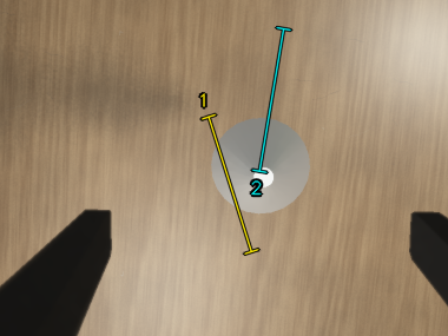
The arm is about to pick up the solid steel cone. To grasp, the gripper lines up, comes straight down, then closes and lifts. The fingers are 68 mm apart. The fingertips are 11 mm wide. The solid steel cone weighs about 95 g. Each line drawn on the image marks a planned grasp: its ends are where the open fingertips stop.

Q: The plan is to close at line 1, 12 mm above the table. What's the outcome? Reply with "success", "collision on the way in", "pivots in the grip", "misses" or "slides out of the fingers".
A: misses
